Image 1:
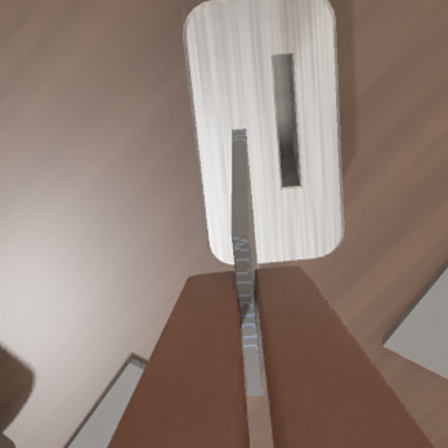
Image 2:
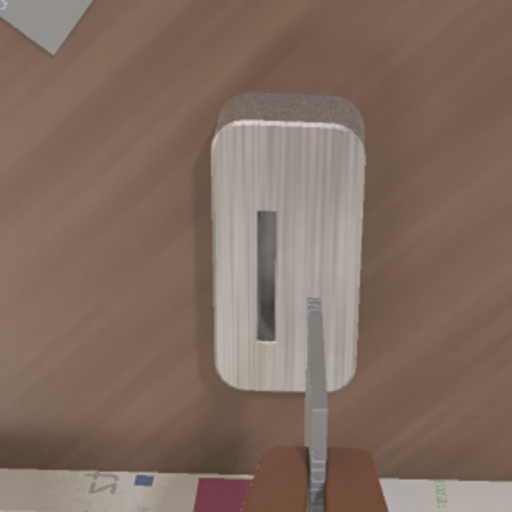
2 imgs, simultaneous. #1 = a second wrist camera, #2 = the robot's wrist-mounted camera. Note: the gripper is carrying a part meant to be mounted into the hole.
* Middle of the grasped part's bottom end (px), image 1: (245, 201)
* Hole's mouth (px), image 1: (287, 123)
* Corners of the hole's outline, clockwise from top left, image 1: (272, 56), (292, 54), (300, 186), (282, 188)
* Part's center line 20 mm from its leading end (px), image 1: (247, 269)
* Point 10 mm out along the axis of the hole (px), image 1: (292, 147)
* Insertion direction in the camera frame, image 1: [-0.01, -0.48, 0.88]
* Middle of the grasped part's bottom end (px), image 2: (312, 366)
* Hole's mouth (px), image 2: (266, 278)
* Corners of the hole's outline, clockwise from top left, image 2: (256, 211), (276, 212), (274, 342), (256, 341)
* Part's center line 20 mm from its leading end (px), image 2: (315, 436)
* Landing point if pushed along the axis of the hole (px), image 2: (315, 284)
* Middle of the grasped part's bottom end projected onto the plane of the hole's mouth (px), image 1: (237, 124)
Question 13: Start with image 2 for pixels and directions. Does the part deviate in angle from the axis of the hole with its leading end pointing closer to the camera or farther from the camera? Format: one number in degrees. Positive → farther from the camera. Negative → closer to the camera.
0
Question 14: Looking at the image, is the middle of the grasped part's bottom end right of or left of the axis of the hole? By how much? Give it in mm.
9 mm right
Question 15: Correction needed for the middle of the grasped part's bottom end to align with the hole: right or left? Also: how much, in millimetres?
9 mm left
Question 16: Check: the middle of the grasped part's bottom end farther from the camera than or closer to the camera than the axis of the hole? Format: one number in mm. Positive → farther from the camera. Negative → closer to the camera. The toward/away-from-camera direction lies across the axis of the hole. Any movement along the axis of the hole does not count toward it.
0
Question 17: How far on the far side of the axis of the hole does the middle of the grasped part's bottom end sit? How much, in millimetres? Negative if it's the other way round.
0
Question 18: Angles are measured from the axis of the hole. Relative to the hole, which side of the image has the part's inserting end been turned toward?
Left
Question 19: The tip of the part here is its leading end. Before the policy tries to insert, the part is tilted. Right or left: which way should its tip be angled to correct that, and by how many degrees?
Right, 2 degrees
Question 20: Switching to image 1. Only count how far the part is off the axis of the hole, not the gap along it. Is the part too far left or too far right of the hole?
left
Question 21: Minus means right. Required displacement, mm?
-9 mm
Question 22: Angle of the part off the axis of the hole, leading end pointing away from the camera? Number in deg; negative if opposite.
1
